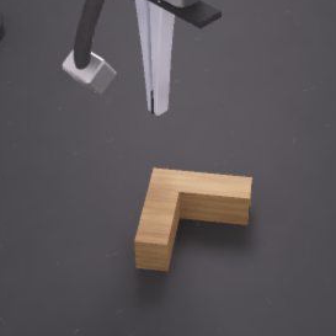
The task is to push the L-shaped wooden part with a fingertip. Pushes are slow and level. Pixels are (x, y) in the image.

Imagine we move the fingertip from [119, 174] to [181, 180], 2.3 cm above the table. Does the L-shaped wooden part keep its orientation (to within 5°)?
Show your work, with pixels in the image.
In the image, it goes mostly right.
The center of mass is at [182, 209].
The push's line passes above the center of mass.
Pushing right, above the center of mass, turns it clockwise.
Answer: No
